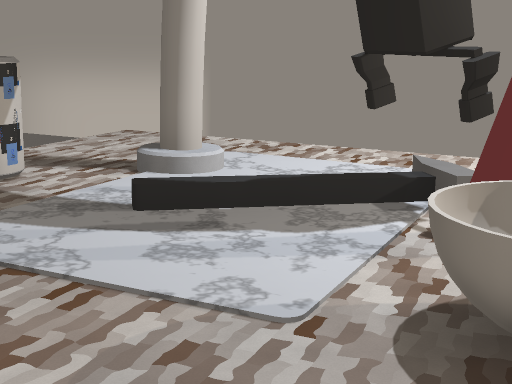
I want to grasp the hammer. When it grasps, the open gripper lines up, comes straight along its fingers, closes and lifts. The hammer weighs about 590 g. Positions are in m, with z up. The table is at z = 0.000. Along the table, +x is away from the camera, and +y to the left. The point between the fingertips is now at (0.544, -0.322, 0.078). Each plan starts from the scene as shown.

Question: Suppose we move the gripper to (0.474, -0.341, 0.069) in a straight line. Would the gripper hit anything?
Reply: Yes

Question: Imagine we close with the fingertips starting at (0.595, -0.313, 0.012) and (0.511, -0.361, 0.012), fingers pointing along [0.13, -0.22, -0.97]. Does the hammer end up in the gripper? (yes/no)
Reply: yes

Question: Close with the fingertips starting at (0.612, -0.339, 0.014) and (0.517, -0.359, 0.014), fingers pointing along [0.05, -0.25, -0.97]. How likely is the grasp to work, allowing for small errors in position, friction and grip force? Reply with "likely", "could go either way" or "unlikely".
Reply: unlikely

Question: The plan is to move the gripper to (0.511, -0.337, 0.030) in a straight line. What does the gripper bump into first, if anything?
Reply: The pyramid

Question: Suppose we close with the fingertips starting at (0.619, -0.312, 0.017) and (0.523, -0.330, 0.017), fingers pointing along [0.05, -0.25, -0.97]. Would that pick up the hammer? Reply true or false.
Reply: true

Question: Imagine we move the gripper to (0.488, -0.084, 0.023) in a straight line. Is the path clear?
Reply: Yes

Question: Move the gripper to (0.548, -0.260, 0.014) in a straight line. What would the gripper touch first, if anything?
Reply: Nothing

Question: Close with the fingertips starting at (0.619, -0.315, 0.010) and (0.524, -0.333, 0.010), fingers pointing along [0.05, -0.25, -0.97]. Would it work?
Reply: Yes

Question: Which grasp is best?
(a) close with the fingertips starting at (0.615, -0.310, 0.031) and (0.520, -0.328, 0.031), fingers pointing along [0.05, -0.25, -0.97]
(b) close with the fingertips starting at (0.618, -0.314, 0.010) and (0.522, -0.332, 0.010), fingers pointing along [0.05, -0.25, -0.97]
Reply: (b)
